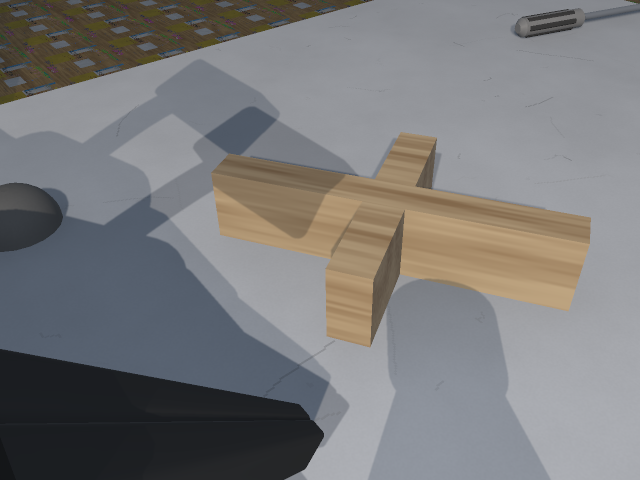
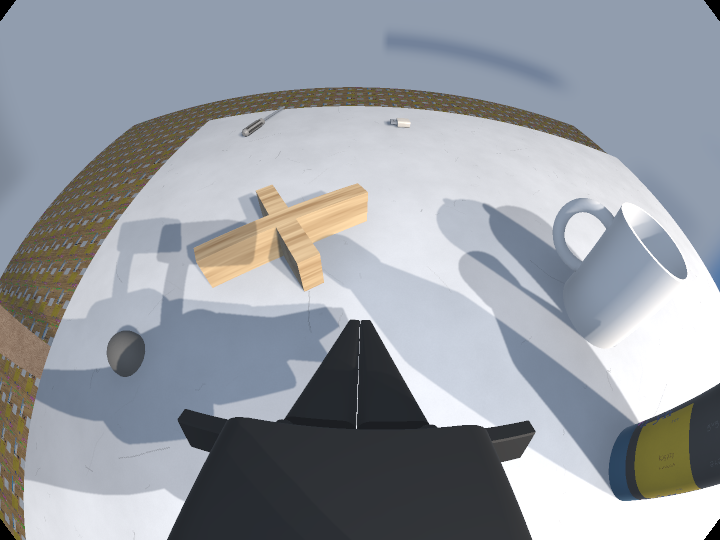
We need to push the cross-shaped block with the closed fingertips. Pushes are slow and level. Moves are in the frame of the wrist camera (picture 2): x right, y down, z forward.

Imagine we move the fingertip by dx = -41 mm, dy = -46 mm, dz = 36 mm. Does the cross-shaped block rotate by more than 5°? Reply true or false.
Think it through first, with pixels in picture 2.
The push goes from (359, 328) to (295, 244).
In picture 2, it goes mostly up.
The center of mass is at (285, 231). Projected to the push's height, it's at (284, 227).
The push's line passes through the center of mass.
Pushing up, through the center of mass, slides it with almost no turn.
Answer: false

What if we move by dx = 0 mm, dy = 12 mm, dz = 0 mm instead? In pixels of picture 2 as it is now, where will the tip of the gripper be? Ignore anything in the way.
(359, 350)

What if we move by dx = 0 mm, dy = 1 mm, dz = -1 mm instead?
(359, 331)
